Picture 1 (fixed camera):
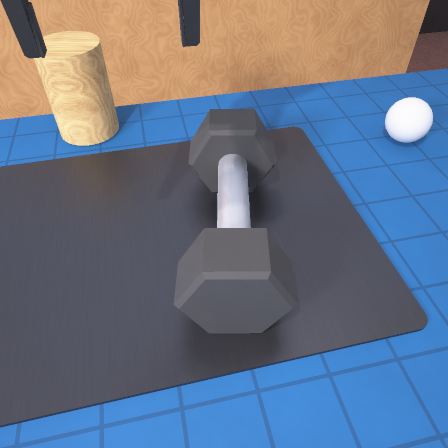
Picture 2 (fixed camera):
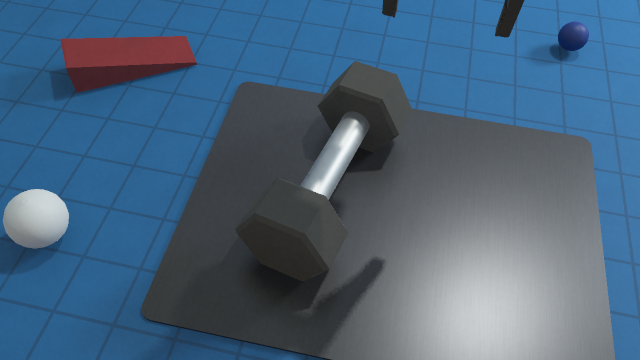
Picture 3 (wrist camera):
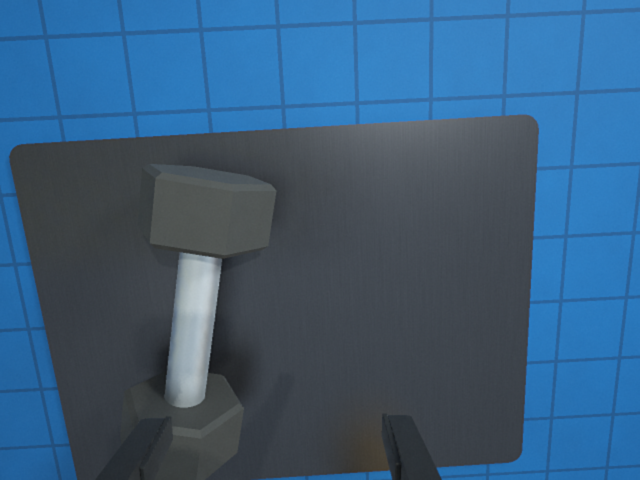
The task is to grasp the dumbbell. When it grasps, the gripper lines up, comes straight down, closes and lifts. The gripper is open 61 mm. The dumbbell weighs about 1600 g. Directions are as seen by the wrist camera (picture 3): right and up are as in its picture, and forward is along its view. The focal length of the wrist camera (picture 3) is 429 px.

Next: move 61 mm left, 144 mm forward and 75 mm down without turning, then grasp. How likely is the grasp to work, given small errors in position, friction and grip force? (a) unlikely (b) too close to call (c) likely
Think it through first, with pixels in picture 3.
Open fingertips: [153, 447] and [251, 445]
Their height above the table: 37 mm
Way in: a finger hits the dumbbell at [136, 479].
Answer: a

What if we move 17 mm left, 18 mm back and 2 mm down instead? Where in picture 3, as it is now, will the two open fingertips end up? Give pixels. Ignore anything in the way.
[78, 468] and [323, 465]

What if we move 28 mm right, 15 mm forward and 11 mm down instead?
[275, 440] and [461, 438]

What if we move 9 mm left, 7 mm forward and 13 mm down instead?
[150, 460] and [348, 457]

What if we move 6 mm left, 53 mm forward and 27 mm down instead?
[201, 437] and [348, 435]

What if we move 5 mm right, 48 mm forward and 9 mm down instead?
[225, 397] and [376, 395]

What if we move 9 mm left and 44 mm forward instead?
[187, 378] and [341, 376]

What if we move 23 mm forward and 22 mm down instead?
[195, 460] and [372, 457]
